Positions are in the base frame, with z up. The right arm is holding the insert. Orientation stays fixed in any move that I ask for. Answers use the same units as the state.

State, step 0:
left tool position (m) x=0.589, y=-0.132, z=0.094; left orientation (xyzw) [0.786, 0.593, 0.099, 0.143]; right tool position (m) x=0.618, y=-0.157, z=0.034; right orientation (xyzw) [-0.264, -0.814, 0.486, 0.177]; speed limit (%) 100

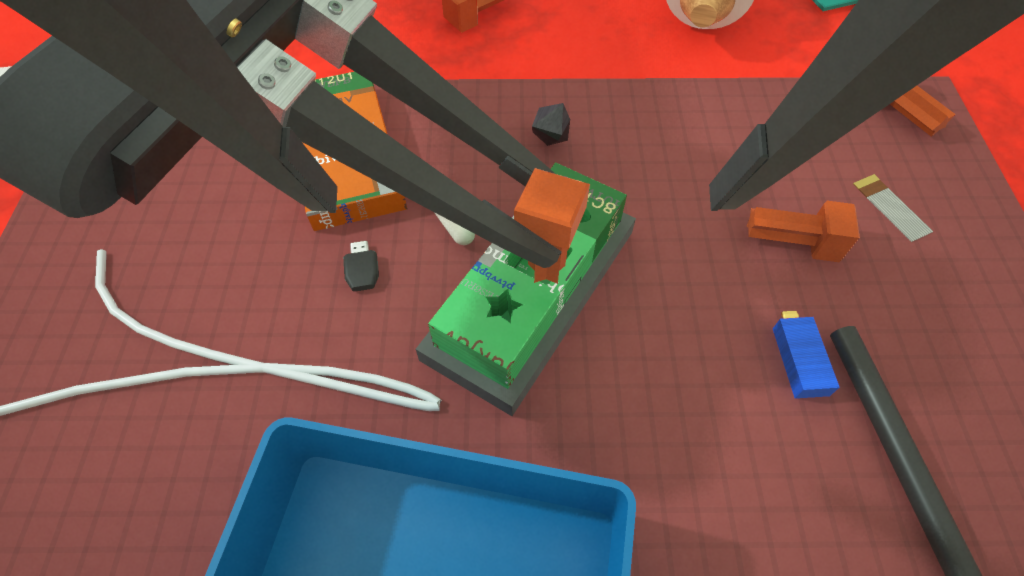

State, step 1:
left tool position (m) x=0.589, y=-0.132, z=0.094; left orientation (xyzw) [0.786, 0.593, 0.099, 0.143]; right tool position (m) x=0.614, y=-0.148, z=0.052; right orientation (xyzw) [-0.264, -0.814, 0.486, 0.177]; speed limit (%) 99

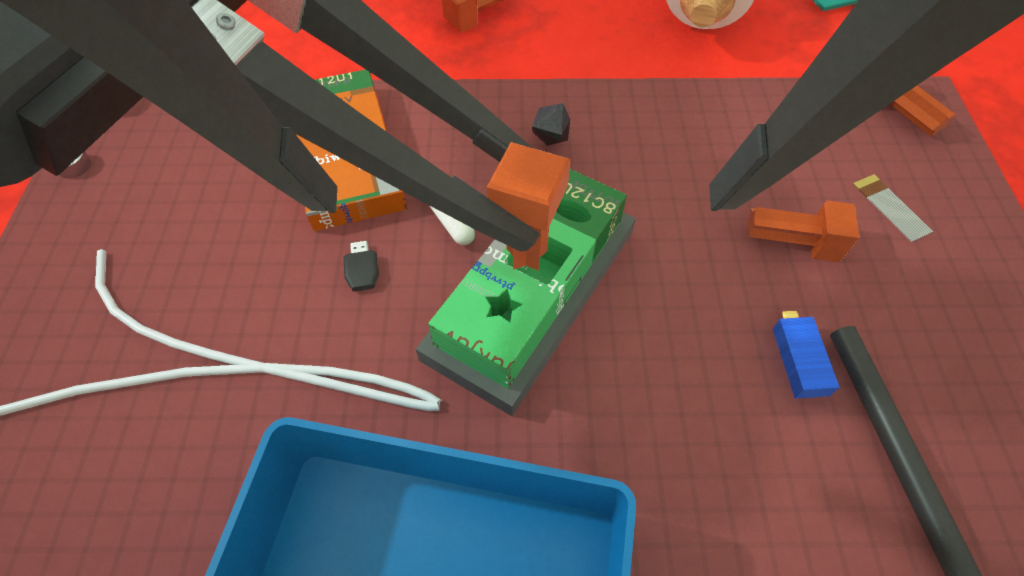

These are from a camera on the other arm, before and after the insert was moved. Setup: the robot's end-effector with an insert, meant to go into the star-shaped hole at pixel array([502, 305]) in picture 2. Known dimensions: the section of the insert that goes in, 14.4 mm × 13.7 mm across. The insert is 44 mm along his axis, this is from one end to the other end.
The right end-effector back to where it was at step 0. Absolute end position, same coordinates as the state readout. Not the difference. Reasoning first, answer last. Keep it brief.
Now at x=0.614, y=-0.148, z=0.052
Move by x=0.004, y=-0.009, z=-0.018
x: 0.614 + 0.004 = 0.618
y: -0.148 - 0.009 = -0.157
z: 0.052 - 0.018 = 0.034
So: x=0.618, y=-0.157, z=0.034

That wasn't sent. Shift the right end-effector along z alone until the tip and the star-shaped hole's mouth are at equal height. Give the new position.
x=0.614, y=-0.148, z=0.023

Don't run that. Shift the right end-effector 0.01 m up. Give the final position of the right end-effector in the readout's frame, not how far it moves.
x=0.614, y=-0.148, z=0.062
